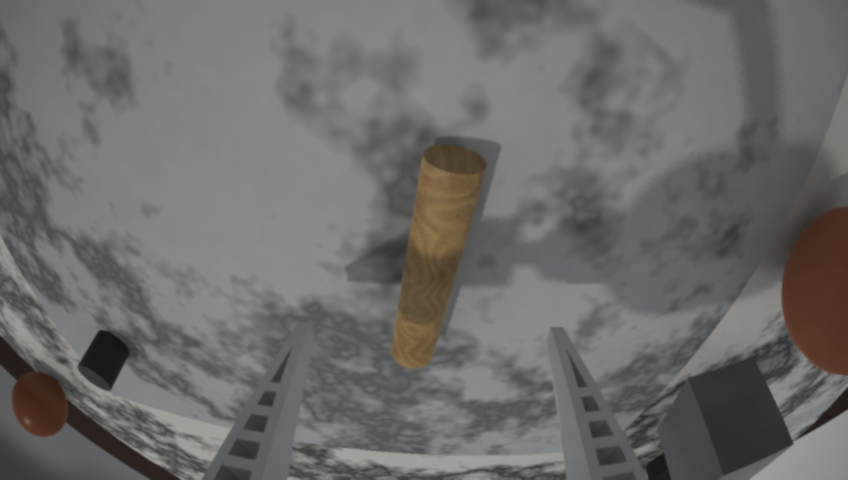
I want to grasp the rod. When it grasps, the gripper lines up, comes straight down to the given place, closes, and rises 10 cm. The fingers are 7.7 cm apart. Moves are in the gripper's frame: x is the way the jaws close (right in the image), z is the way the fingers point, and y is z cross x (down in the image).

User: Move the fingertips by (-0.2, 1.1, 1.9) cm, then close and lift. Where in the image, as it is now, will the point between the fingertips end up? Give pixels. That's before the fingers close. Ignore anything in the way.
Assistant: (425, 313)

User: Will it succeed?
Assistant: Yes.

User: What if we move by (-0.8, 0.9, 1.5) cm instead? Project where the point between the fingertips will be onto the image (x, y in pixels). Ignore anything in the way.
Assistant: (408, 317)

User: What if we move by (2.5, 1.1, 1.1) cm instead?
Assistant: (498, 330)

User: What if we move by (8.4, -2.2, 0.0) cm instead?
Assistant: (688, 283)

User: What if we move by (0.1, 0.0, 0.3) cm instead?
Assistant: (433, 327)
